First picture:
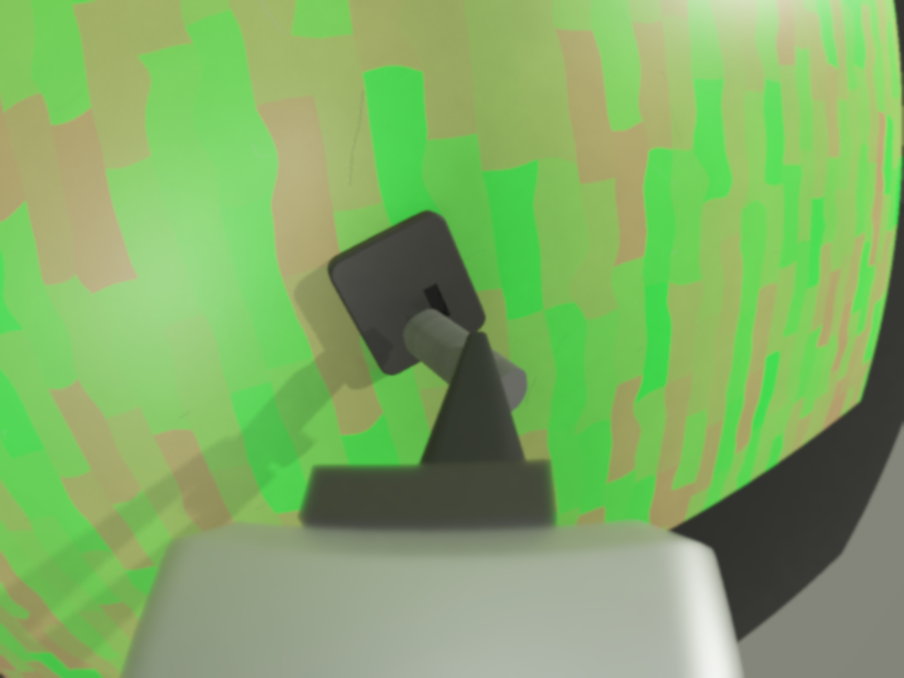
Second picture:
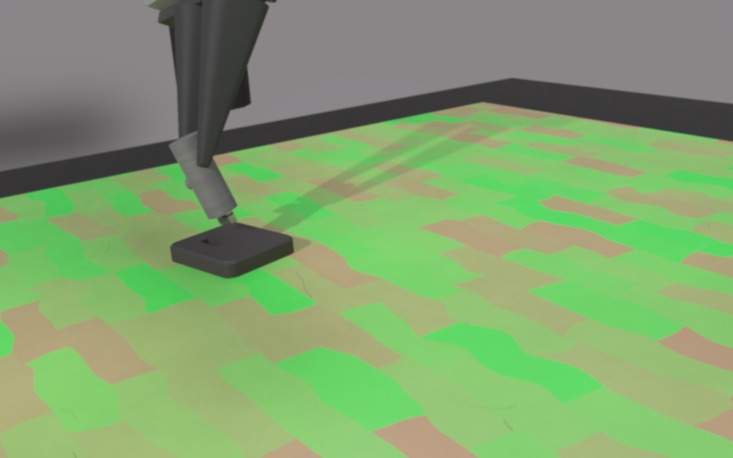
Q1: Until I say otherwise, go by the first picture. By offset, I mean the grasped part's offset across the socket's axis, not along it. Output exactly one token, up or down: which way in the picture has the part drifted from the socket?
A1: down
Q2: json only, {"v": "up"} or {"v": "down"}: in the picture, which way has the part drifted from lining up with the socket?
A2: {"v": "down"}
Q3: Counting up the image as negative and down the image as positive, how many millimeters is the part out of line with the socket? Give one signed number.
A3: +3.7 mm
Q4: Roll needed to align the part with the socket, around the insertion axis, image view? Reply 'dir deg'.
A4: ccw 6
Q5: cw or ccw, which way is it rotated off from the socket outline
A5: cw
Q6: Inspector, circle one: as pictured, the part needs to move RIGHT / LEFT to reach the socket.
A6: Right
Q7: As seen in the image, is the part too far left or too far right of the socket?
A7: Too far left
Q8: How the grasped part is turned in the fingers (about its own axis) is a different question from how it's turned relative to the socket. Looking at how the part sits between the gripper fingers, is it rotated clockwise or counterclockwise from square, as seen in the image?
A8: Counterclockwise
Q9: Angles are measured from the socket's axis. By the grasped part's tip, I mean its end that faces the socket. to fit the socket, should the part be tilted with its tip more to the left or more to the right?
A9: right
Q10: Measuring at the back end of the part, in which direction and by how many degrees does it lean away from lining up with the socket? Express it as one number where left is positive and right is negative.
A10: -19°
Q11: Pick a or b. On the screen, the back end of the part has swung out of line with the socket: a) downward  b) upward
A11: a
